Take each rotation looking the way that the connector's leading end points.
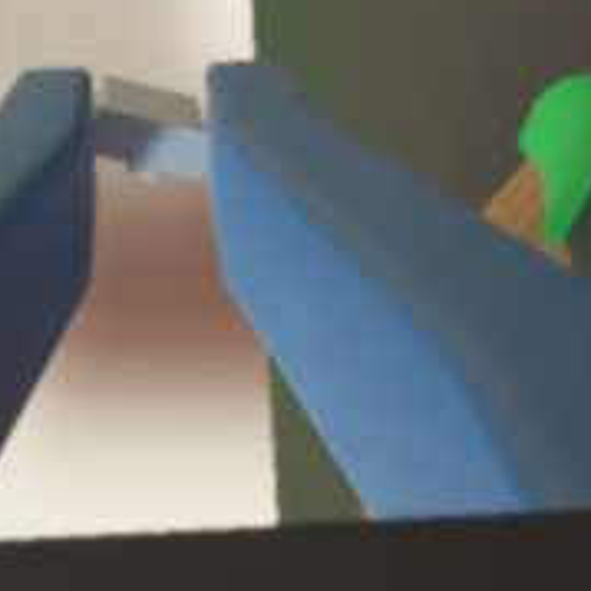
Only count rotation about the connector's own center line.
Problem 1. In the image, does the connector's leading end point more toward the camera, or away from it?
Away
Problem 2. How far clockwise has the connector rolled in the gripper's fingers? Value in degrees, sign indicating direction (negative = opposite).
+16.9
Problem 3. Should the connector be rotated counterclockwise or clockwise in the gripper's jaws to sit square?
Counterclockwise
